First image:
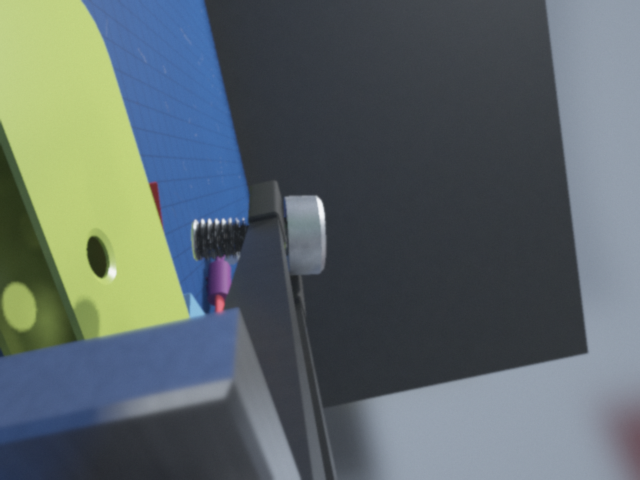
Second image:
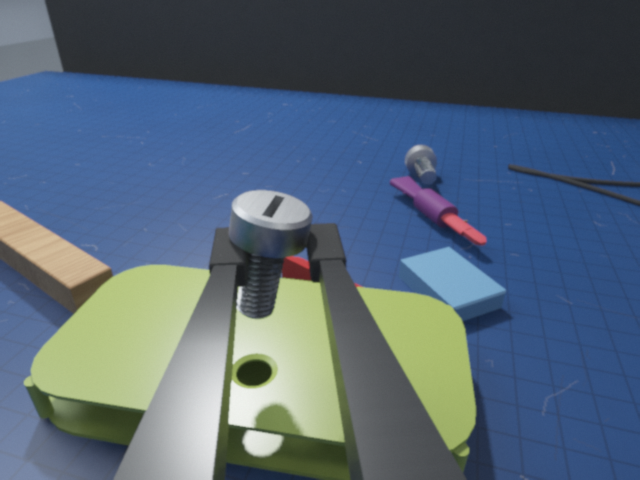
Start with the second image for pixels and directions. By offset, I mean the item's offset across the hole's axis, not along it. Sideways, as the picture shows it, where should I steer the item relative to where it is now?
Further left
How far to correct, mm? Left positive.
2 mm
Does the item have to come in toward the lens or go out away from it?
in
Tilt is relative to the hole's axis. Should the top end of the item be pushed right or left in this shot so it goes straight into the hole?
Left.
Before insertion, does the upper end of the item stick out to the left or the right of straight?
right
